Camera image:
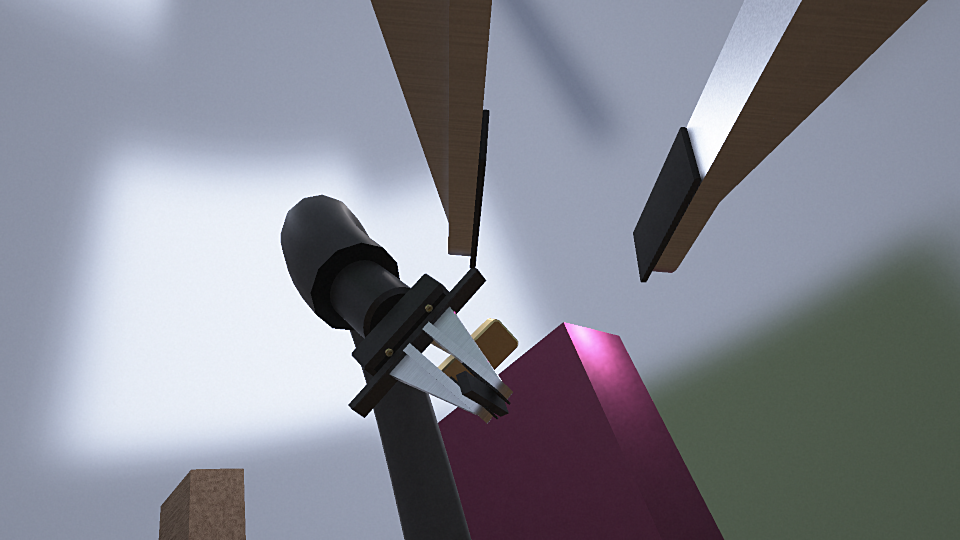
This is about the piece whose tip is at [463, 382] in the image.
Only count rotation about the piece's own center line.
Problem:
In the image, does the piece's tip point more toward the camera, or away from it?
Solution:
Toward

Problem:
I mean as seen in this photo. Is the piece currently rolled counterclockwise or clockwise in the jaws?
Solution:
Clockwise

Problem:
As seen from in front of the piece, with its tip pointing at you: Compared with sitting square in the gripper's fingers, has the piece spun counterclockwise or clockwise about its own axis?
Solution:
Clockwise

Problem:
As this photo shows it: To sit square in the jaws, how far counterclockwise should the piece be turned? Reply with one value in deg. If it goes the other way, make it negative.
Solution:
29
